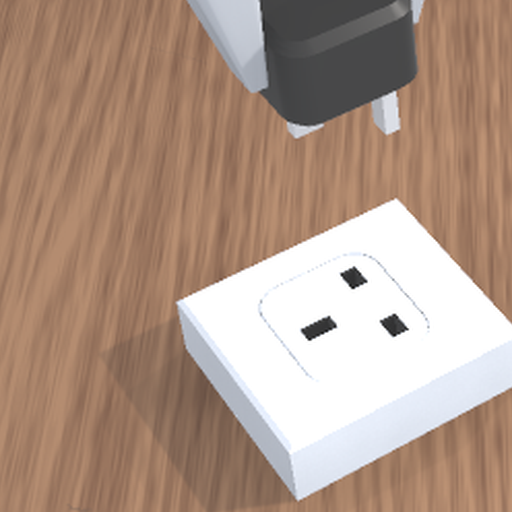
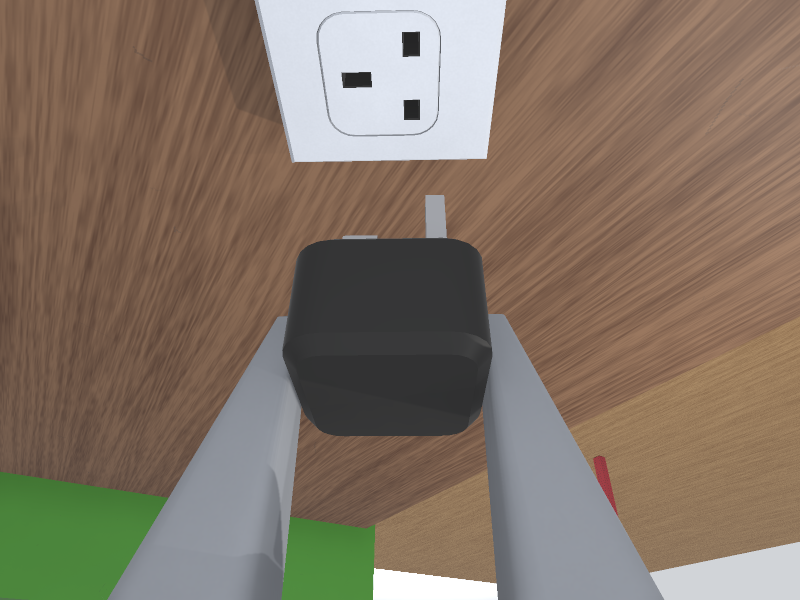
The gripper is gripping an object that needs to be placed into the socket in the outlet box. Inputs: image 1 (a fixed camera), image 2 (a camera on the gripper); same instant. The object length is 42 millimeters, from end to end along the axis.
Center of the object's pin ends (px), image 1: [332, 118]
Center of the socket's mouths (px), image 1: [343, 316]
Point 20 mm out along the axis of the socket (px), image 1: [336, 263]
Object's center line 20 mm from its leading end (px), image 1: [324, 56]
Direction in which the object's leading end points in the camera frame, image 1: [0.02, 0.79, 0.62]
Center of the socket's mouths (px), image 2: [380, 79]
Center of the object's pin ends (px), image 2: [392, 239]
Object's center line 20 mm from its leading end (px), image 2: [391, 308]
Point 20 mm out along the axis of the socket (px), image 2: [379, 118]
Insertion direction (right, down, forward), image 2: [0.01, -0.80, 0.60]
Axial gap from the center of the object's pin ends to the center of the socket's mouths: 68 mm
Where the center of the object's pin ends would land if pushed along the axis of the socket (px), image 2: [395, 77]
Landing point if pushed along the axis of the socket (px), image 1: [356, 307]
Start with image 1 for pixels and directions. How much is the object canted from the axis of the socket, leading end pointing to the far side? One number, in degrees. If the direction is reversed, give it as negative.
0
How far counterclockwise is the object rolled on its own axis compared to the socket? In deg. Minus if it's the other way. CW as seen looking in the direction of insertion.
0
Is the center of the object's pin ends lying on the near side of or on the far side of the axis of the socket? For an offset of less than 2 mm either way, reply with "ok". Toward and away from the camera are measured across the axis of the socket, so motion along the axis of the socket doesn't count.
Far side
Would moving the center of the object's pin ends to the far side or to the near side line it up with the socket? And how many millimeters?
2 mm to the near side
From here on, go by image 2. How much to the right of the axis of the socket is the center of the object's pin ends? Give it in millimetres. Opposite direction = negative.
5
